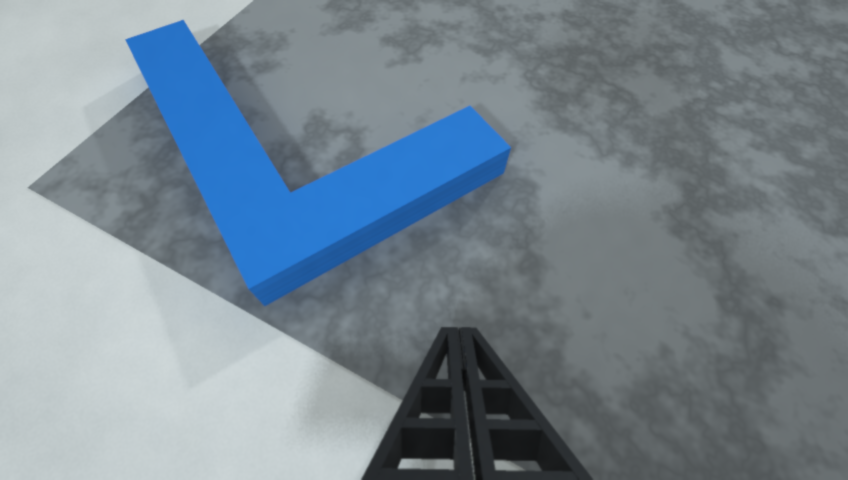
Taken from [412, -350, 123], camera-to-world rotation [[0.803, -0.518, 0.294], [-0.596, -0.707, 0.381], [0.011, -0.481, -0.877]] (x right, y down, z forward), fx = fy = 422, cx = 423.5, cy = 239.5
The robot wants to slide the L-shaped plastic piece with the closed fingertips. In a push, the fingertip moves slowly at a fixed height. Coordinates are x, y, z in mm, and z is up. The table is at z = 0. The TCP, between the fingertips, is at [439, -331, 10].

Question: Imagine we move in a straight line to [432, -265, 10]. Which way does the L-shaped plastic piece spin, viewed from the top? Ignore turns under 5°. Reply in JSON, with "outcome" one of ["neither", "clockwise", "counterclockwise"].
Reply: {"outcome": "neither"}

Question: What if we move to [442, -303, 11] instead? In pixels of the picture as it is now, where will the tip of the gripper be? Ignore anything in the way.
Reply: [408, 256]

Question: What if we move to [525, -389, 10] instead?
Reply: [829, 321]

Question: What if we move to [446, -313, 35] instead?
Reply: [443, 234]

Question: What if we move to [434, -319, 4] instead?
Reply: [417, 319]
